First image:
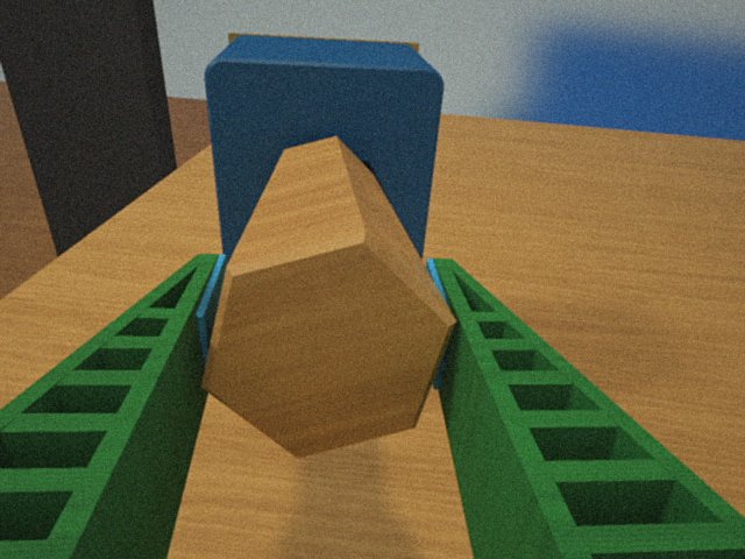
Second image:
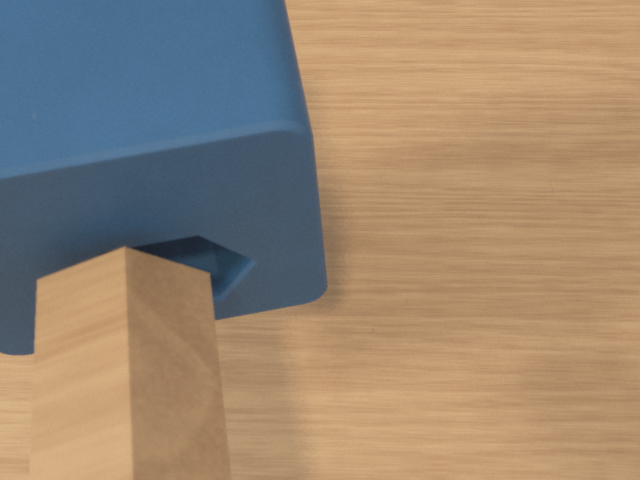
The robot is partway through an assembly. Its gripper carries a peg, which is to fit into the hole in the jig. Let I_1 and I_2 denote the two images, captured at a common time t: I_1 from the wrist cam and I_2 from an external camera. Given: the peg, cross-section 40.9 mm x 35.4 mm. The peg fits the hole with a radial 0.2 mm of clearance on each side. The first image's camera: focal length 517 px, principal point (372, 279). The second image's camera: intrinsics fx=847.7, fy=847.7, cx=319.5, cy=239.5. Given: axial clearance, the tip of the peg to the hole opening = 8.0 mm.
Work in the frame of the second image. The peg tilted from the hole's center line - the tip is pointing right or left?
Right

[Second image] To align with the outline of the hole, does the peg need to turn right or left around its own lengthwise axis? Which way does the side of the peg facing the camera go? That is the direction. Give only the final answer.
Right

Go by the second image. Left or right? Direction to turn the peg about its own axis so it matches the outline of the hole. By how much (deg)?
Right, 16 degrees

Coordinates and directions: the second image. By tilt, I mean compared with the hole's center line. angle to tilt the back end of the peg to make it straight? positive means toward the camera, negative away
-10°

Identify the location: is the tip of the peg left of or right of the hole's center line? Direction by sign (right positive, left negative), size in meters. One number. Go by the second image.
-0.0096

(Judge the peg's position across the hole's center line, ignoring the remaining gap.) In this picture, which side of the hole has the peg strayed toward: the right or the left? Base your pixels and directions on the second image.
It has strayed toward the left.

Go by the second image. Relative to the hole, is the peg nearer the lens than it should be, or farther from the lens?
Nearer
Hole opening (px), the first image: (341, 203)
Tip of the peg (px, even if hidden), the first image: (322, 187)
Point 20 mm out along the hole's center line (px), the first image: (342, 224)
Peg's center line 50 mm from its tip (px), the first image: (324, 219)
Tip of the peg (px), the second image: (125, 299)
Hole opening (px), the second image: (166, 278)
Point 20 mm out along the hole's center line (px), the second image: (175, 358)
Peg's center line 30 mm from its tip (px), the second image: (130, 423)
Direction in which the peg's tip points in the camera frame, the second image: [-0.16, -0.79, 0.59]
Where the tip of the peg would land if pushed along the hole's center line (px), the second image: (123, 266)
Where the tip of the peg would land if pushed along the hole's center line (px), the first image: (322, 179)

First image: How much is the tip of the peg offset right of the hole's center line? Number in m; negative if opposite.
-0.0070

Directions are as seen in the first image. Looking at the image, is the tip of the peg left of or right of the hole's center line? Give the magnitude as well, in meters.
Left, 0.0070 m
